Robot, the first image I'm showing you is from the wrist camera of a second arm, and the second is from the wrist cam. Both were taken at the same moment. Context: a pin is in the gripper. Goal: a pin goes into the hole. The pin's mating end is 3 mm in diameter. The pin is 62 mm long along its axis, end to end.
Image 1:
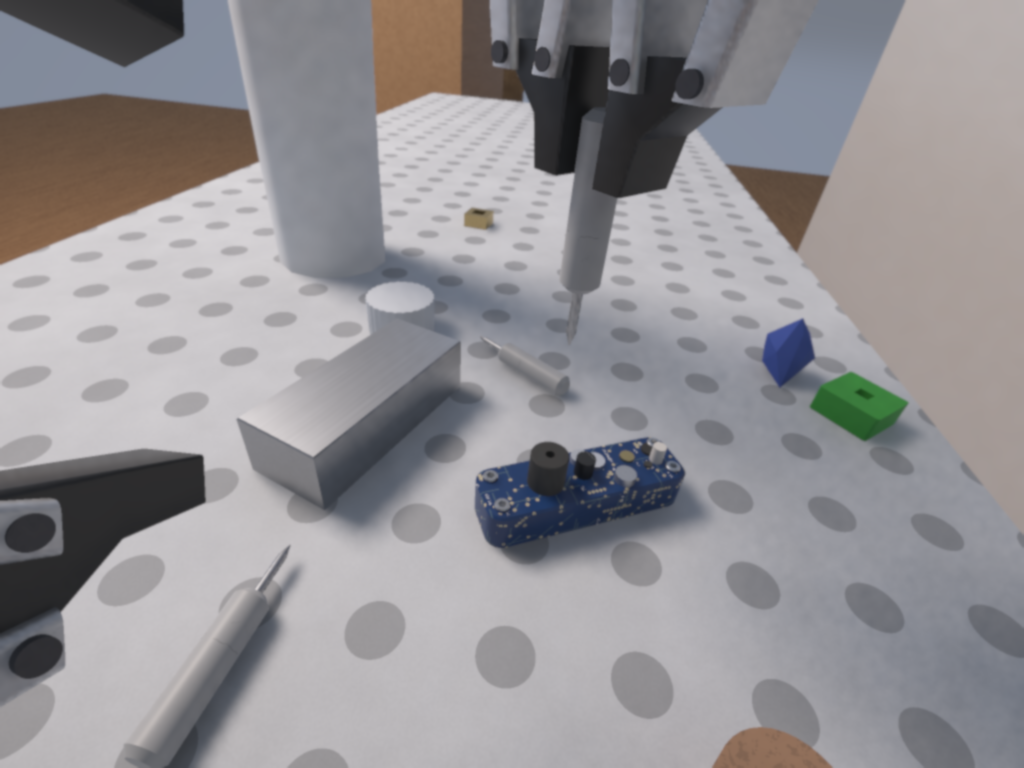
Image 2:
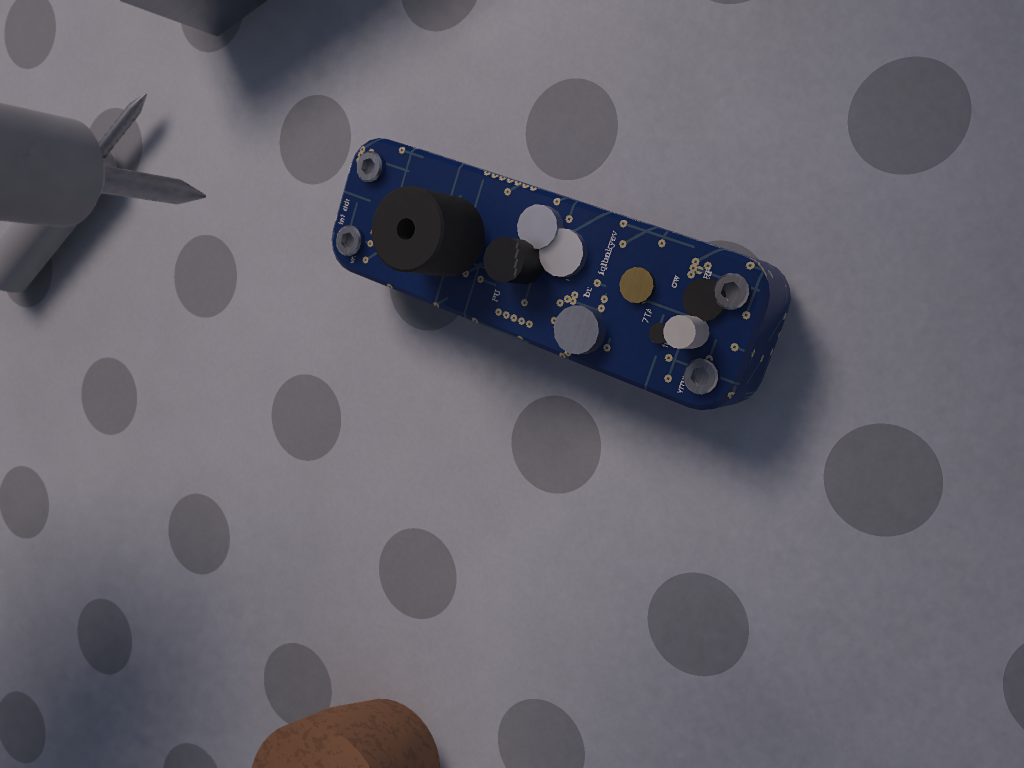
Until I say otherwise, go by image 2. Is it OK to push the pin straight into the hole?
Yes. It's lined up and straight, so push it straight in.
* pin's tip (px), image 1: x=568, y=345
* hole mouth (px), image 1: x=550, y=454
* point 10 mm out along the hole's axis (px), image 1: x=553, y=432
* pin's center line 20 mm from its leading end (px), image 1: x=579, y=282
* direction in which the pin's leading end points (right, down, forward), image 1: [-0.08, 0.80, 0.59]
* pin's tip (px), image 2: x=204, y=196
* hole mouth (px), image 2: x=405, y=229
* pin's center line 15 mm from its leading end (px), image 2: x=105, y=179
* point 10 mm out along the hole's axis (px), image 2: x=369, y=222
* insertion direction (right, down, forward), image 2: [0.45, -0.04, 0.89]
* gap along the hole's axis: 45 mm
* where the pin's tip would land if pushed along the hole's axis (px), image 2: x=405, y=229
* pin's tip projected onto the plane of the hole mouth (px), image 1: x=550, y=454

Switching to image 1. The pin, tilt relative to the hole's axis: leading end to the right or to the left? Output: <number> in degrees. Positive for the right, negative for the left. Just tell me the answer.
0
